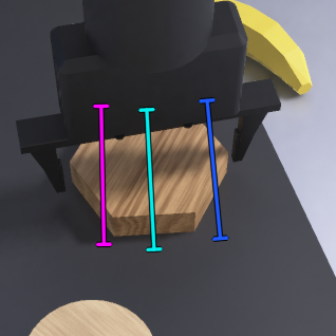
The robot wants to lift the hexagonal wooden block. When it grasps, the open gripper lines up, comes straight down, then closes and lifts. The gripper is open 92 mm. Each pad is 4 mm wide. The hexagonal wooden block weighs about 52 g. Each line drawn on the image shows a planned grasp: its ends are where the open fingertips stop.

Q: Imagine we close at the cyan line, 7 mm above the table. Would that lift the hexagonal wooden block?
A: Yes.
